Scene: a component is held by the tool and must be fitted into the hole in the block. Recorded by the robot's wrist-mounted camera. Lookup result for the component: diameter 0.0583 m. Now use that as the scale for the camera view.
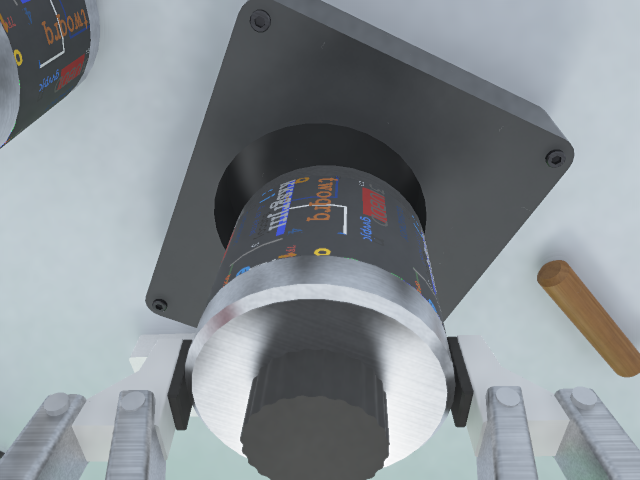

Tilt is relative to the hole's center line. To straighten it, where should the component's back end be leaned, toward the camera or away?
It should be leaned away from the camera.
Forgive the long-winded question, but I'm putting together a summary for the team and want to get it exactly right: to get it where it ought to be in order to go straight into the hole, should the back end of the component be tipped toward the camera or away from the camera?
Away
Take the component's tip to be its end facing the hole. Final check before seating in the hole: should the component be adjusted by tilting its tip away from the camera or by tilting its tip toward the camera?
It should be adjusted by tilting its tip 3° toward the camera.
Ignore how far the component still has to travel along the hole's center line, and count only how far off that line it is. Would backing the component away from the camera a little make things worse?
Yes
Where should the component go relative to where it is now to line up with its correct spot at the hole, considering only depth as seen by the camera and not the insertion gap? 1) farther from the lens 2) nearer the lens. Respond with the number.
2
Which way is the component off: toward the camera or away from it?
Away from the camera, 7.8 mm.
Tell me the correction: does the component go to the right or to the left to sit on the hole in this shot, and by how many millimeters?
To the left, 3.5 millimeters
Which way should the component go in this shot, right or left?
It should go left.
